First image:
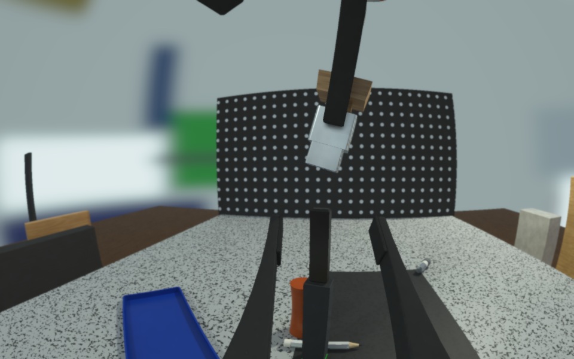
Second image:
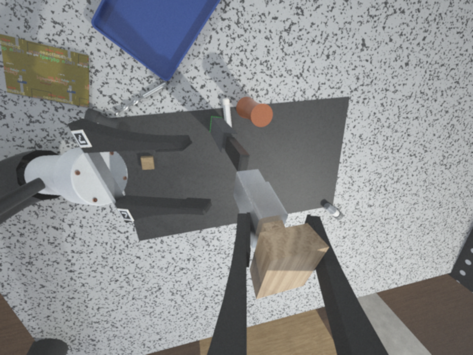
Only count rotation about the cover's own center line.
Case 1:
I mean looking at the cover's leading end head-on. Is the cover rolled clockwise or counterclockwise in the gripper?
Counterclockwise

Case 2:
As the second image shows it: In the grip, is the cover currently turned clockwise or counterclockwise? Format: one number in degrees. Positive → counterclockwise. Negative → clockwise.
-5

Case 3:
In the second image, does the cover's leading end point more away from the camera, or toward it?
Away

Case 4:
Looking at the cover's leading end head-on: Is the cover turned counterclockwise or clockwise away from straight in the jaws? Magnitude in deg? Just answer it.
5 deg counterclockwise

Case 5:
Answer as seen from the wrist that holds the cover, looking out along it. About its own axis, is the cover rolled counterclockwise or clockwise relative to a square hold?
Clockwise
